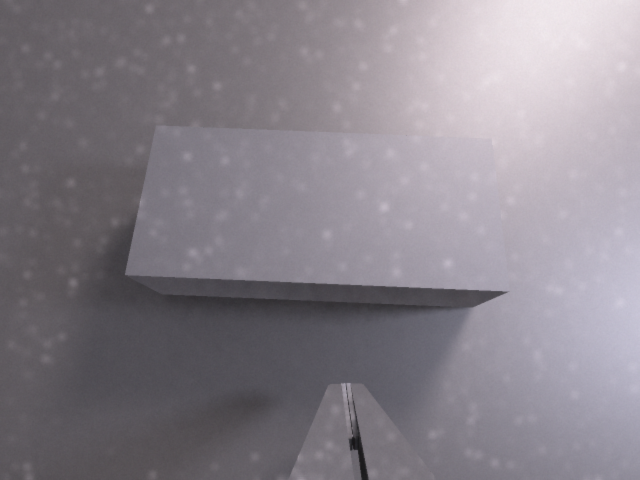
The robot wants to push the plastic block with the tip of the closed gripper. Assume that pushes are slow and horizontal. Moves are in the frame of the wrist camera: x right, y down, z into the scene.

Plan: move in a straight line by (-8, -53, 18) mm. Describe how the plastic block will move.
It slides along with almost no turn.

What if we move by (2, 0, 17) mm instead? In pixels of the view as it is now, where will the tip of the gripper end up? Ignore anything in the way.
(347, 373)
